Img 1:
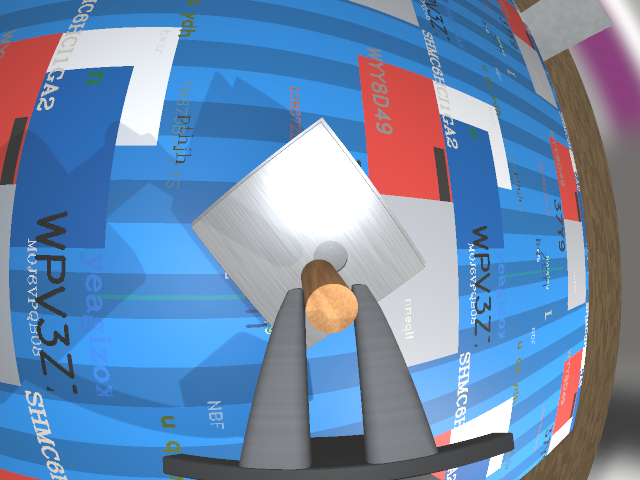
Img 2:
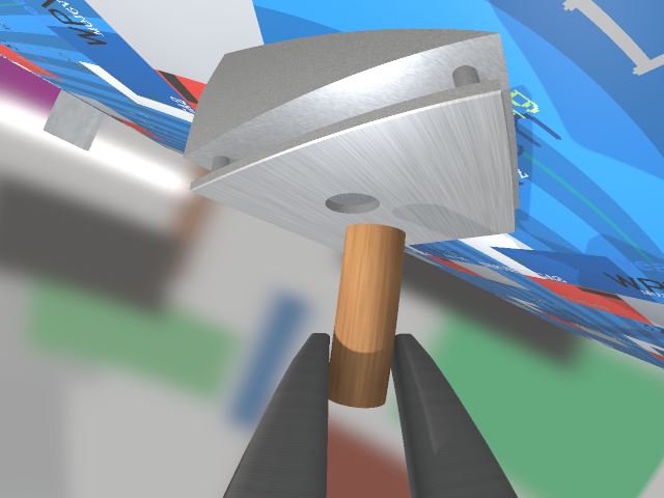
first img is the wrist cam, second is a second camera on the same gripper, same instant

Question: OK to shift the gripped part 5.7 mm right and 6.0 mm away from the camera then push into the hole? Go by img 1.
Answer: Not yet. That move goes the wrong way. Tilt the gripped part's tail end 5.6° left and 4.5° away from the camera, pivoting on its tip. Move the gripped part 5.7 mm right and 6.0 mm towards the camera. Then guide it straight in.
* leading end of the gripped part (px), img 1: (318, 276)
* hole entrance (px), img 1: (330, 257)
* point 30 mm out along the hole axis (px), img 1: (333, 277)
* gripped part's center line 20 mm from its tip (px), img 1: (323, 288)
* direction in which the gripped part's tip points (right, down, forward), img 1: [-0.09, -0.10, 0.99]
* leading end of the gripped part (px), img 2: (376, 231)
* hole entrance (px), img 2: (352, 204)
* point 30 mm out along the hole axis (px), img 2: (351, 310)
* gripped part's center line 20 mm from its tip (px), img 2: (367, 308)
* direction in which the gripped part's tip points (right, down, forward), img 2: [0.13, -0.98, 0.16]
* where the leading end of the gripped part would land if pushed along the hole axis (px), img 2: (375, 196)
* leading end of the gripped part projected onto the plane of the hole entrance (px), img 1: (318, 270)
